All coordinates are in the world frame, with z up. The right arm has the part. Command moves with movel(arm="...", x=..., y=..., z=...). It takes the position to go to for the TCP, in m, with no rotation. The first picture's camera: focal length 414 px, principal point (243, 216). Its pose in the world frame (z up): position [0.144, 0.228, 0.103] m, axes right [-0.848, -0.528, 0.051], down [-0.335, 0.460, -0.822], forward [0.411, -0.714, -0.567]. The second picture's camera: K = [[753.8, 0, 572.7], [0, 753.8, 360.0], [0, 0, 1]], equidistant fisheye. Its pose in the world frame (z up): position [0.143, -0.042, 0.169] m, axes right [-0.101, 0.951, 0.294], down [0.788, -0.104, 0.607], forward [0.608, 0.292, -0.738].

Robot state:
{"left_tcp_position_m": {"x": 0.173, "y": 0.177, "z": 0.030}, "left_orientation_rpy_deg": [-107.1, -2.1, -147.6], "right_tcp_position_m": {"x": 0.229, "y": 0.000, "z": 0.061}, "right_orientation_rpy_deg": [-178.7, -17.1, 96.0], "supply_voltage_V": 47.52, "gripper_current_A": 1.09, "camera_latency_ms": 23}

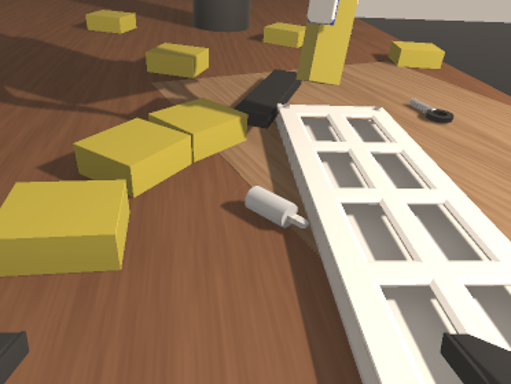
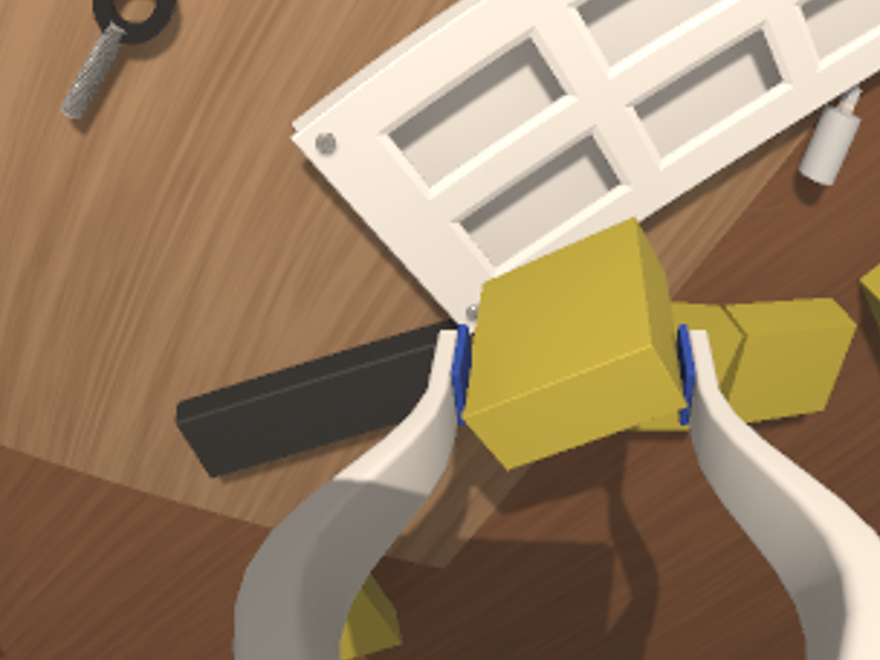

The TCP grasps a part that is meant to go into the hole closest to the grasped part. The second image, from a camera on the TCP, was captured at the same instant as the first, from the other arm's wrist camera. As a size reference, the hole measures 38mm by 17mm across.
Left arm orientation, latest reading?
[-107.1, -2.1, -147.6]
